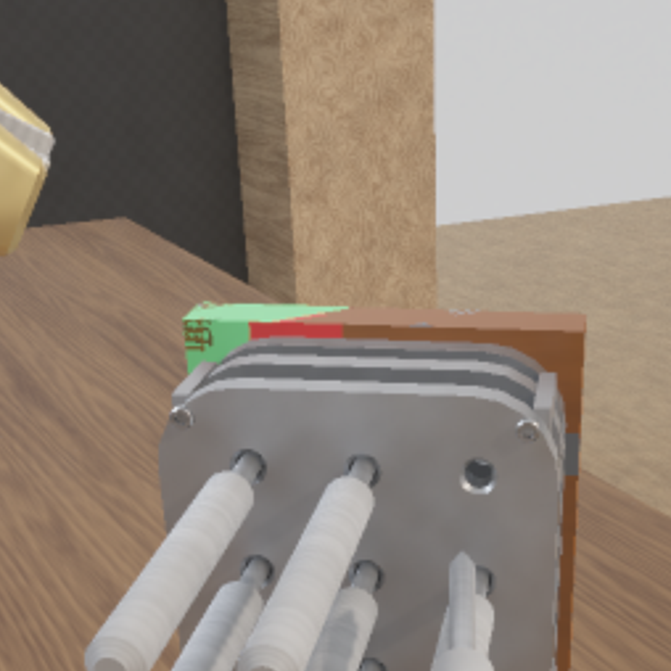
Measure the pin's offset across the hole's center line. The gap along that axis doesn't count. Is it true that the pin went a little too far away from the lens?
Yes
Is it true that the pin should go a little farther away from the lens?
No
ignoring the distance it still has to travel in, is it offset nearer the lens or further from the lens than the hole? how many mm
further from the lens, 2.3 mm
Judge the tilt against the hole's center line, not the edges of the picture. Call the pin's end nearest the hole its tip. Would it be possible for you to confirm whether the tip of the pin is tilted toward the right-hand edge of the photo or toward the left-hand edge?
It is tilted toward the left-hand edge.
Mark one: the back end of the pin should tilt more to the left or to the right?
left
